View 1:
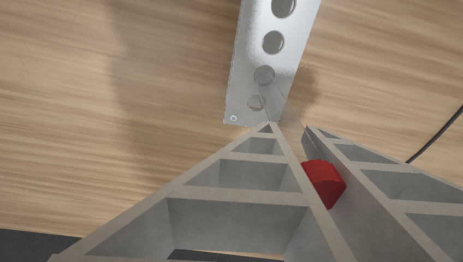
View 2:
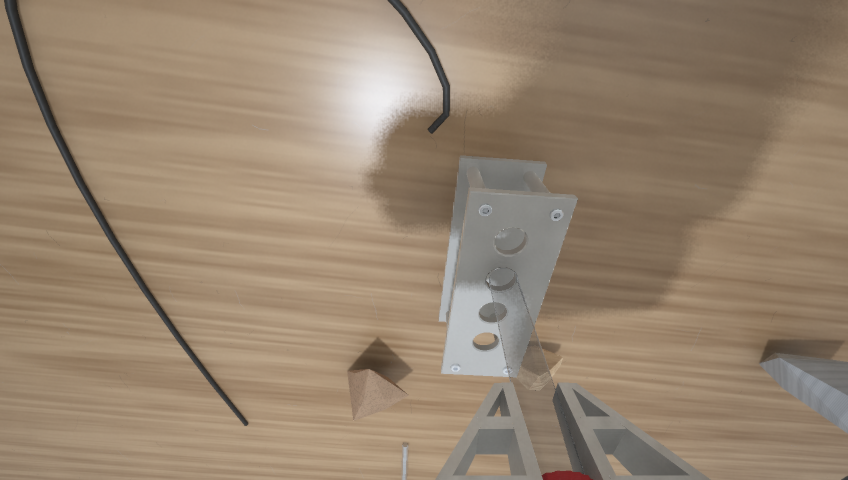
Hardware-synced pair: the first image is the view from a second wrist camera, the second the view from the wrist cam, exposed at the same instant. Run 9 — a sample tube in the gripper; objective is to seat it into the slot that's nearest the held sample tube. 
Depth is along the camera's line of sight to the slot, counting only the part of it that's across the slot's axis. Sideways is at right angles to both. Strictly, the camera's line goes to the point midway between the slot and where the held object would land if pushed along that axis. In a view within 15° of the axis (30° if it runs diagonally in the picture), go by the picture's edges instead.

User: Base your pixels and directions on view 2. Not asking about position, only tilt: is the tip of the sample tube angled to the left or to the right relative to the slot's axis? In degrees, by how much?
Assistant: 1.2° right
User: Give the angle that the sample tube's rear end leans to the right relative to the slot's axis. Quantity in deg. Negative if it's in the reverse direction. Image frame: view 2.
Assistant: -1.2
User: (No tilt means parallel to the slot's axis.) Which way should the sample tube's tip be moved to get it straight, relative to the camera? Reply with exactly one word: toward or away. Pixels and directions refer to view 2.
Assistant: toward
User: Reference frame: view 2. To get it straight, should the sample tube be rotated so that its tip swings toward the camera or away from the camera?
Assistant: Toward the camera
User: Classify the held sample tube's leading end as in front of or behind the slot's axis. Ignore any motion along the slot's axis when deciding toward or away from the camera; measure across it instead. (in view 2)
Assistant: in front
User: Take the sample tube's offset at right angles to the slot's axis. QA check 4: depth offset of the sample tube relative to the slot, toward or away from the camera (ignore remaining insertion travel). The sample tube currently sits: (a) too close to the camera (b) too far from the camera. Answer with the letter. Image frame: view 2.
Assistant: a
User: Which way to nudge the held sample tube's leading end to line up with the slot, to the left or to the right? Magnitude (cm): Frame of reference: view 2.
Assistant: 0.06 cm left
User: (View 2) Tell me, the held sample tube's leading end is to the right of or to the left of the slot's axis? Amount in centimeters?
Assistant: 0.06 cm right
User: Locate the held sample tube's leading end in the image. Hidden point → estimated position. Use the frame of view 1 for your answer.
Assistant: [264, 80]
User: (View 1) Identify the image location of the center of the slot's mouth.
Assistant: [264, 75]
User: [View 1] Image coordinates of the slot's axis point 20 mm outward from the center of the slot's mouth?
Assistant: [271, 89]
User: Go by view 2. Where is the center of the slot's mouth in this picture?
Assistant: [501, 280]
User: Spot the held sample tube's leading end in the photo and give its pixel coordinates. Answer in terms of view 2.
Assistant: [502, 278]
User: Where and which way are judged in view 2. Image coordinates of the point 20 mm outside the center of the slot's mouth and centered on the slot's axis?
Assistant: [513, 321]
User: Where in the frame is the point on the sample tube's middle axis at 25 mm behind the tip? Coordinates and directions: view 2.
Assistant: [516, 330]
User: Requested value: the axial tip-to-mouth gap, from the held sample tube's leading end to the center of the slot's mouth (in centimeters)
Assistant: 0.16
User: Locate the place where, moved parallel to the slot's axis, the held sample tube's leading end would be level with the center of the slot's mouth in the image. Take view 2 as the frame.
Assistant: [501, 275]
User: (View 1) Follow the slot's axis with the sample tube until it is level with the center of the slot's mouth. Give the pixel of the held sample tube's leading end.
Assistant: [263, 79]
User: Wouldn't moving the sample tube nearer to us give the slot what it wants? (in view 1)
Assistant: Yes
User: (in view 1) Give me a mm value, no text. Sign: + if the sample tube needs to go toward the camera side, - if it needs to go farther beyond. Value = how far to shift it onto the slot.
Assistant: 1.8
